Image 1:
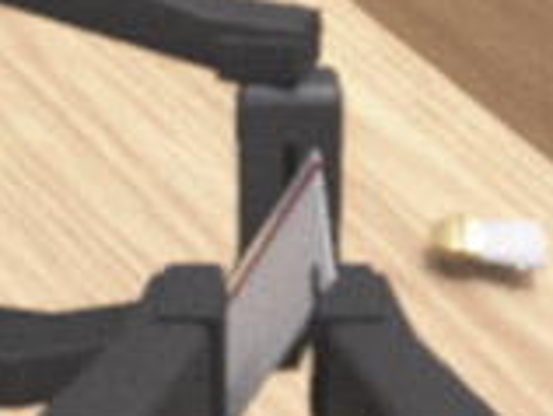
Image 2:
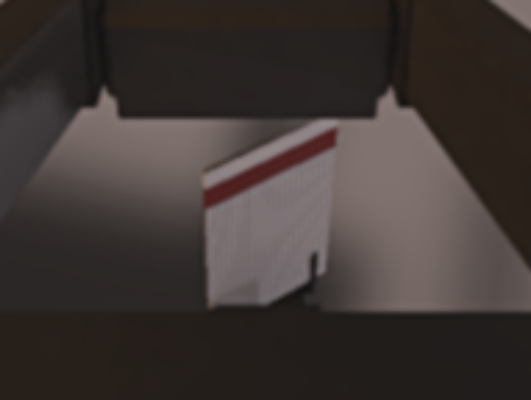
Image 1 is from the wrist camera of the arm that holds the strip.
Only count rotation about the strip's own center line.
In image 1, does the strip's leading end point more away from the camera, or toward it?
away
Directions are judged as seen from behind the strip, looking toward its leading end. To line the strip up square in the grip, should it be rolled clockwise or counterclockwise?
counterclockwise
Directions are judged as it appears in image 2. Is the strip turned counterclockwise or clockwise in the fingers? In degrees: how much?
31° counterclockwise
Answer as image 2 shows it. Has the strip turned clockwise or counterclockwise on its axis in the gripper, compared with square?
counterclockwise
